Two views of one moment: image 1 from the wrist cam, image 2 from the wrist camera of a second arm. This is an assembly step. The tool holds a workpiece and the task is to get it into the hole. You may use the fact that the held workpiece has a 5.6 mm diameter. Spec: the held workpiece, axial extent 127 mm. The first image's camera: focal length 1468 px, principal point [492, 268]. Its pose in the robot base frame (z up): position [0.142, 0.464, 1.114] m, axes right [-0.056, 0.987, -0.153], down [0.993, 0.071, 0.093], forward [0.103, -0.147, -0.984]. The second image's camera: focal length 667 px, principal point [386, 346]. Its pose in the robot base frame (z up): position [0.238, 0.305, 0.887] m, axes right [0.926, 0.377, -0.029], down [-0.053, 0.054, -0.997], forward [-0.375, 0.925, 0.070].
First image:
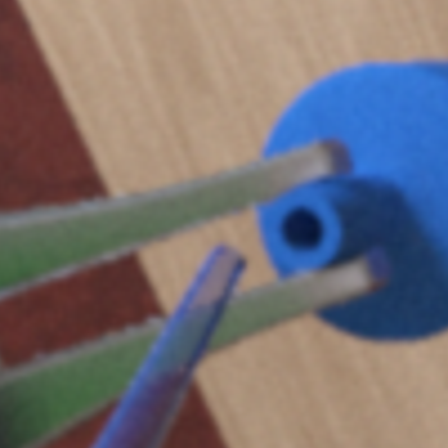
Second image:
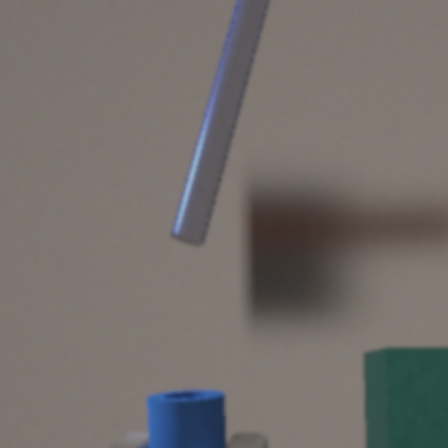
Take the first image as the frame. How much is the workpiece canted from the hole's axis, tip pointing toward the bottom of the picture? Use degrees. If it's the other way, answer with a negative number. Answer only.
-12
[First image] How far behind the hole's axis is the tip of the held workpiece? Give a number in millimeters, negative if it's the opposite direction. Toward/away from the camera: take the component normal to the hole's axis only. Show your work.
The first image: tip at [226, 263], hole at [302, 230]
The second image: tip at [187, 239], hole at [186, 395]
Let g be the gap along the axis, d the offset away from the first image's camera, and s the offset downward in the first image
s ≈ 1.4 mm
In the first image it looks 11.7 mm out along the axis: 0.43 g + 0.91 d - 0.01 s = 11.7
In the second image it looks 26.2 mm out along the axis: 0.99 g - 0.13 d - 0.04 s = 26.2
Solving: g = 26.6 mm, d = 0.3 mm
Answer: 0.3
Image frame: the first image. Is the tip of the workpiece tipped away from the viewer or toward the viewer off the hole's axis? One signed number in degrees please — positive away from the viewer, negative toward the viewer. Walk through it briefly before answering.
Tip at [226, 263]
50 mm back along its center line: [159, 388]
If it were straight, that would be at [17, 329]
The difference has a component of 101.3 px toward the viewer
At about 7.82 px/mm, that's 101.3 / 7.82 = 13.0 mm
Its back end leans asin(13.0 / 50) = 15° that way, so its tip points away from the viewer
Answer: 15
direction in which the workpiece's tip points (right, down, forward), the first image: [-0.03, -0.28, 0.96]
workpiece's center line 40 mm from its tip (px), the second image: [244, 32]
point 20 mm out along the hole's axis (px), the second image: [181, 279]
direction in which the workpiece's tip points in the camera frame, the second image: [-0.20, 0.96, -0.18]
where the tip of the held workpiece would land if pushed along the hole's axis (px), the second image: [193, 395]
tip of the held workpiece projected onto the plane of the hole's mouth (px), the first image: [302, 239]
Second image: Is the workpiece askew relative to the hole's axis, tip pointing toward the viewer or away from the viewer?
toward
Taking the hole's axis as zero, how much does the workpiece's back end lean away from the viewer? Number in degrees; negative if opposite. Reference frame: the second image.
11
